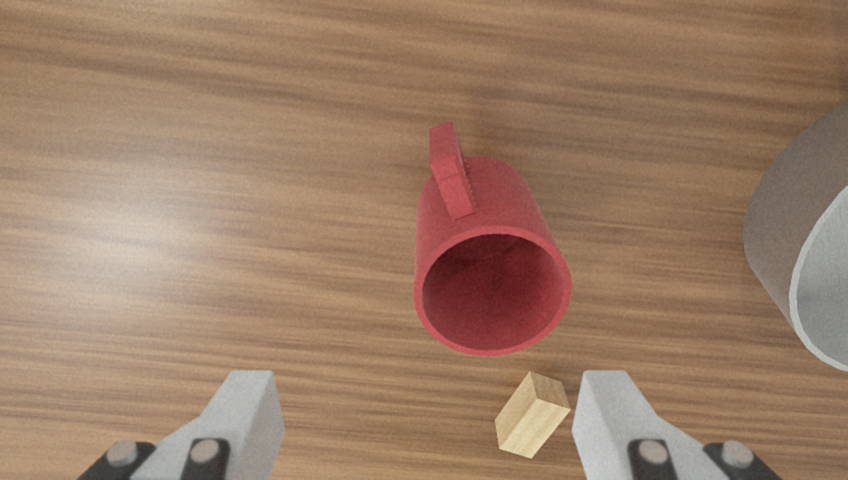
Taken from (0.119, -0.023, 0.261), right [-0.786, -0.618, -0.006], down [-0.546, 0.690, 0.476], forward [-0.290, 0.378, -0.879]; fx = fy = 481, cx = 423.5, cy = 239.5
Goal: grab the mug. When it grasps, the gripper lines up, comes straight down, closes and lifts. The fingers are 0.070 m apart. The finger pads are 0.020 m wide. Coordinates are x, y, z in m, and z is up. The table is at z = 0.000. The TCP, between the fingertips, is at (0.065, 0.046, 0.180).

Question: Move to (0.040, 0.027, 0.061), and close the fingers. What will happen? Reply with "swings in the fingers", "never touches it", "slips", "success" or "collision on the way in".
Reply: success
